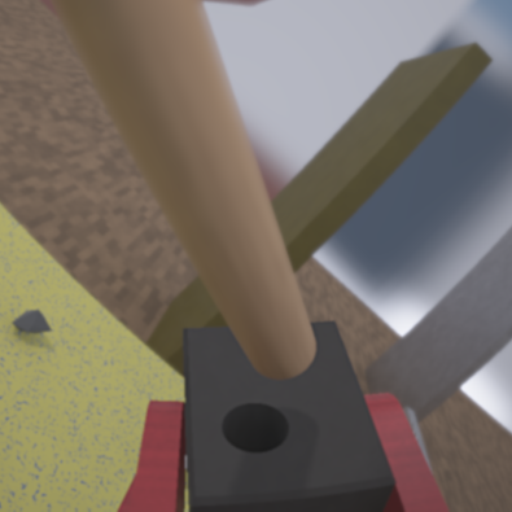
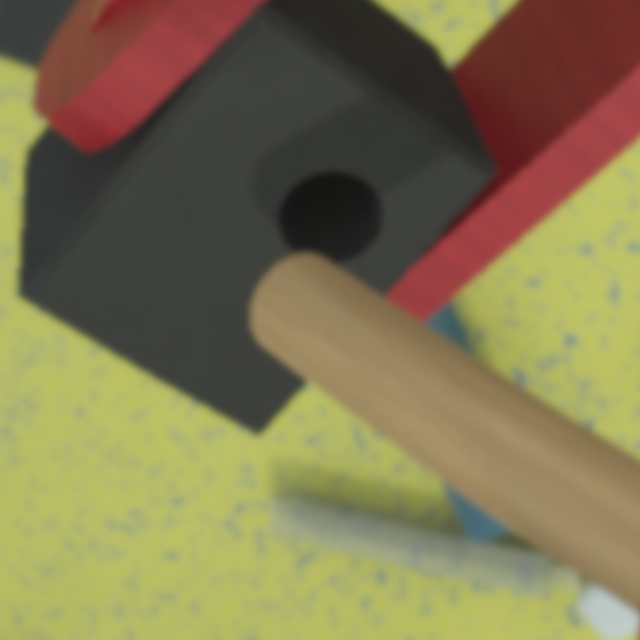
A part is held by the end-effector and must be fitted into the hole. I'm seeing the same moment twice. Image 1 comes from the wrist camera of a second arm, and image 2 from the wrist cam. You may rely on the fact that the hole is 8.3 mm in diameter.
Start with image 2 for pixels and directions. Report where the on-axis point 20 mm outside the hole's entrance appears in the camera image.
[376, 368]
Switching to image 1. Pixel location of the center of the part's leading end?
[283, 352]
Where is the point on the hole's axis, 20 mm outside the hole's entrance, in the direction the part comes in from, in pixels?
[266, 305]
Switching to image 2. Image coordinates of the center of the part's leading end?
[288, 298]
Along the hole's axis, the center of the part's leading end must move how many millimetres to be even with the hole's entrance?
10.0 mm
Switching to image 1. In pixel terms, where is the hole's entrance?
[255, 427]
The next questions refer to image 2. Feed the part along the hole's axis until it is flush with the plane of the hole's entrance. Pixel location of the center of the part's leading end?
[272, 227]
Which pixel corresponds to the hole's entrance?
[330, 218]
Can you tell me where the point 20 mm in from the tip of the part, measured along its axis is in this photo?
[469, 424]
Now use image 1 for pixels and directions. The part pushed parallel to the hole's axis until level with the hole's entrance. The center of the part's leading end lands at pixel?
[277, 406]
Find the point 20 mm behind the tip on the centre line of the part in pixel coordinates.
[242, 261]
